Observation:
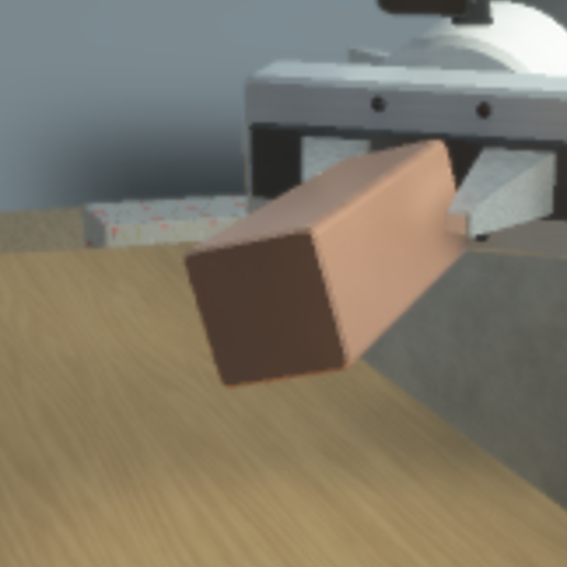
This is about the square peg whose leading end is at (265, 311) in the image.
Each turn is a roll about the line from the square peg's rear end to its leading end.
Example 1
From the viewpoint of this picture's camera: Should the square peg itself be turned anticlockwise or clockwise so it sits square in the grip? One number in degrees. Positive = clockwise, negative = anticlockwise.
15.5
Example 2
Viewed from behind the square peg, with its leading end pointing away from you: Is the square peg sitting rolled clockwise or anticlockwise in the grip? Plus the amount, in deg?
Clockwise, 15.5°
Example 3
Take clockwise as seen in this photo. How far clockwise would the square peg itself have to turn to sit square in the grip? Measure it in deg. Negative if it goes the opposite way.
15.5
